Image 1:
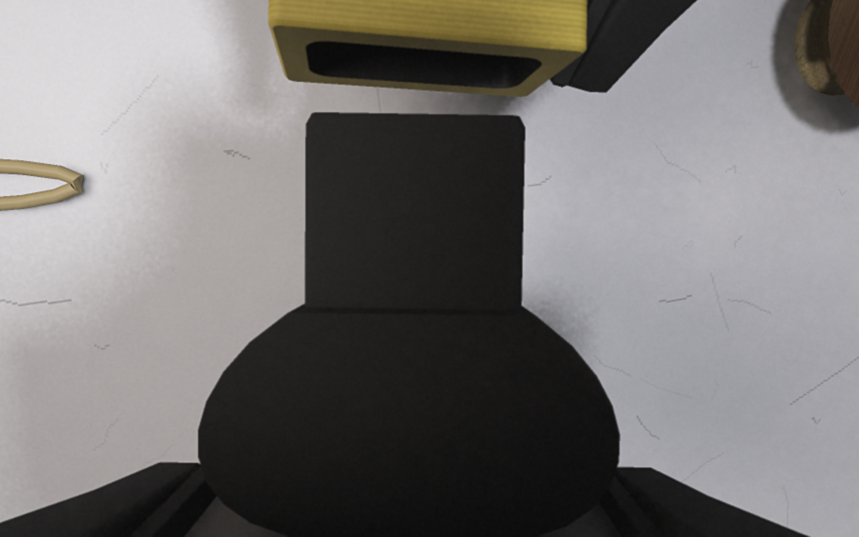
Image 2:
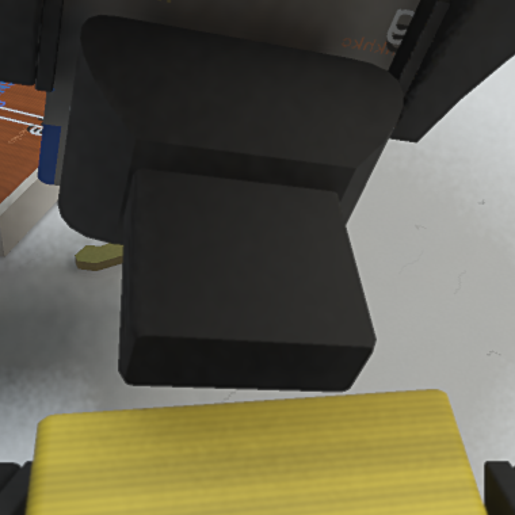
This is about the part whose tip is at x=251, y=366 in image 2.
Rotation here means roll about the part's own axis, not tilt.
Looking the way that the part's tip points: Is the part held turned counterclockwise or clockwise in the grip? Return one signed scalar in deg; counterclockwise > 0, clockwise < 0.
0.0
